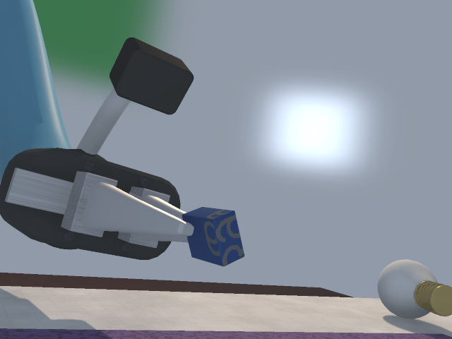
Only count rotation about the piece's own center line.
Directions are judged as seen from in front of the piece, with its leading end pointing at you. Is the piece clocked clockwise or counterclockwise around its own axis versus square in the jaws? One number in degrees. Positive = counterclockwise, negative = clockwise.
+31
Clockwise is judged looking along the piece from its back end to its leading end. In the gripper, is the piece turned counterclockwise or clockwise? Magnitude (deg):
Clockwise, 31 deg
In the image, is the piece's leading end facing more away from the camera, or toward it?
Toward
